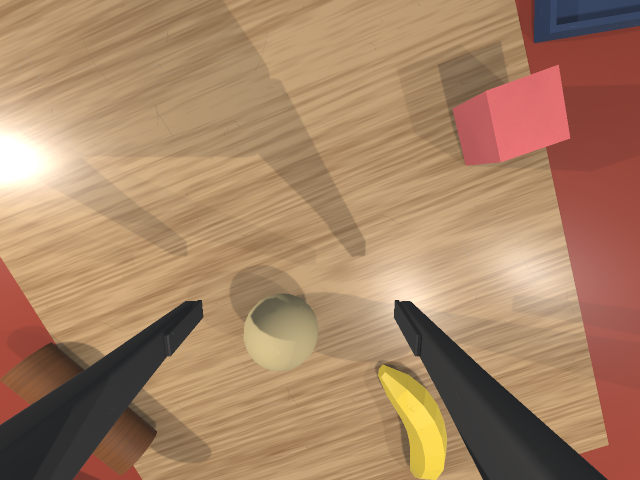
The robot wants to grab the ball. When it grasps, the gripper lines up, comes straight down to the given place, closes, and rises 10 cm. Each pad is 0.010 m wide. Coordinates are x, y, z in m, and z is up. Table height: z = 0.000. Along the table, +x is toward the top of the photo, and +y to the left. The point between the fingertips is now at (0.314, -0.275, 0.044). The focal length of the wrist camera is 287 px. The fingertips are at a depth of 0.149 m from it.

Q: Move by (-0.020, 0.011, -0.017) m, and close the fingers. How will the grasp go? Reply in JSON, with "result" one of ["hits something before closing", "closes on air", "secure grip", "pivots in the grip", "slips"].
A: {"result": "secure grip"}

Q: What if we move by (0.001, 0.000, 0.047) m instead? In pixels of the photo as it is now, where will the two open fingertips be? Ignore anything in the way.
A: (151, 364) and (427, 364)

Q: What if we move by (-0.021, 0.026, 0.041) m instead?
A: (99, 405) and (351, 404)

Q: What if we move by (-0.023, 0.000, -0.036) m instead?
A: (227, 317) and (378, 317)

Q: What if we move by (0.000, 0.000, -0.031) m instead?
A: (222, 286) and (381, 286)

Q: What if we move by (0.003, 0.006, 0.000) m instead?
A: (191, 303) and (383, 303)

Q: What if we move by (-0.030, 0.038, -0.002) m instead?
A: (140, 357) and (321, 357)

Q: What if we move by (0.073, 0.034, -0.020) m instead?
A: (142, 164) and (327, 165)
